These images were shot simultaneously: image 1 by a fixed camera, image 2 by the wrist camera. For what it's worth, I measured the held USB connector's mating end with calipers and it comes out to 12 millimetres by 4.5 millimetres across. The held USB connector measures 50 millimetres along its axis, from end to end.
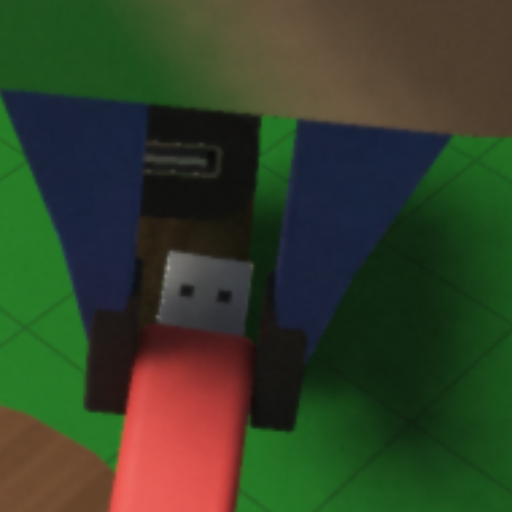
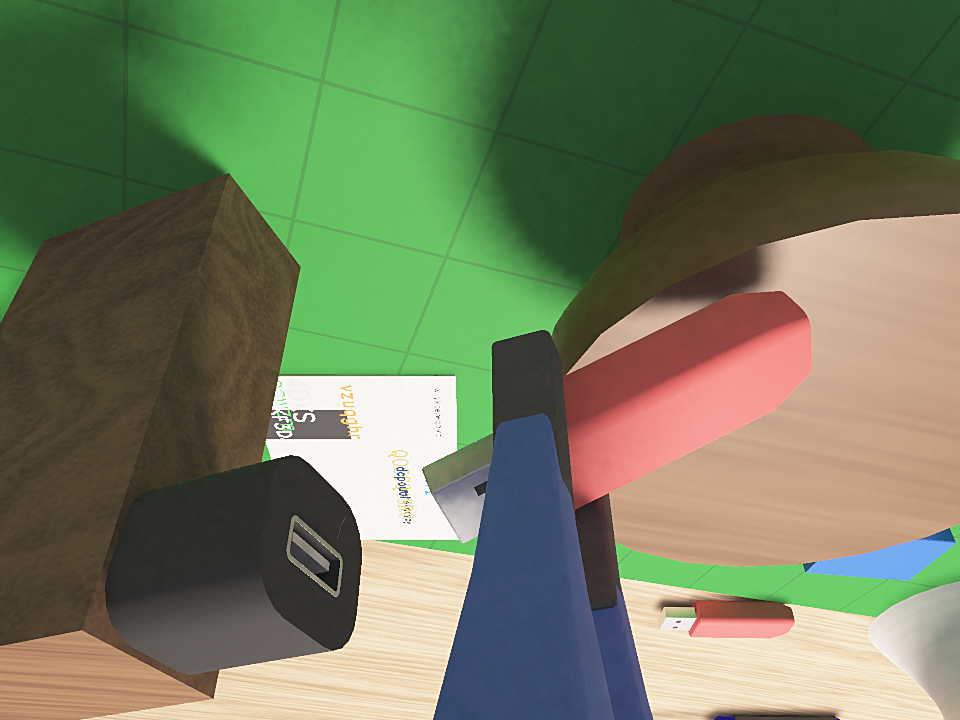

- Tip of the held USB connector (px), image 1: (210, 262)
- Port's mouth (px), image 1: (174, 159)
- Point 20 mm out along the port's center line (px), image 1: (168, 254)
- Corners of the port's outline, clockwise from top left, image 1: (133, 144), (217, 149), (215, 174), (132, 169)
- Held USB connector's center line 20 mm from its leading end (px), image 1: (190, 397)
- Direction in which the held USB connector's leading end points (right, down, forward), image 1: [0.14, -0.83, 0.55]
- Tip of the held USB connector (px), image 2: (441, 507)
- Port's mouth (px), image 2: (315, 557)
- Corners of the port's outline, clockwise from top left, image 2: (294, 519), (340, 559), (336, 592), (288, 553)
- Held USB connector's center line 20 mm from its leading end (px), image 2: (585, 436)
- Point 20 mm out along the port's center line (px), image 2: (450, 529)
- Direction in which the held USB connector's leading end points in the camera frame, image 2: [-0.90, 0.44, -0.04]
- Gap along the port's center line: 21.4 mm
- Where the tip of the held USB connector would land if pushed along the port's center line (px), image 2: (292, 539)
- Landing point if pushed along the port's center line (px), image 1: (214, 160)
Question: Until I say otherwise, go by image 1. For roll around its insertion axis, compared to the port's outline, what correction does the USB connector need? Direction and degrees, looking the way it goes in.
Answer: Counterclockwise 2°
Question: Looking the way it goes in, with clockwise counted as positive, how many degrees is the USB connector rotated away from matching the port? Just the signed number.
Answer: +2
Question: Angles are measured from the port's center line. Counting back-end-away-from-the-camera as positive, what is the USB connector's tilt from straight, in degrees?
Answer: 21 degrees
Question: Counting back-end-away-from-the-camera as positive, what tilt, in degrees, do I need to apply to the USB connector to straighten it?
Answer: -21 degrees
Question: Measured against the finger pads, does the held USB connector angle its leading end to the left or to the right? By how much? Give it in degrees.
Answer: Right, 3°
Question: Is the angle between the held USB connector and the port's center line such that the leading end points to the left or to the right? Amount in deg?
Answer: Right, 6°
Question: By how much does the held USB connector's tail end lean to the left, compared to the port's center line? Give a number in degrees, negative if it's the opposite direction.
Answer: +6
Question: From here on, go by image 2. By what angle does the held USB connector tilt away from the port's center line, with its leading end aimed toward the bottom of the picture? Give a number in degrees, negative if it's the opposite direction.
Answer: +14
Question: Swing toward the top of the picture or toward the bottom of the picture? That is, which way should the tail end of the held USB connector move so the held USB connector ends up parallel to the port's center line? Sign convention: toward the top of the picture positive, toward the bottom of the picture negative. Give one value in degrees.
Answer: -14
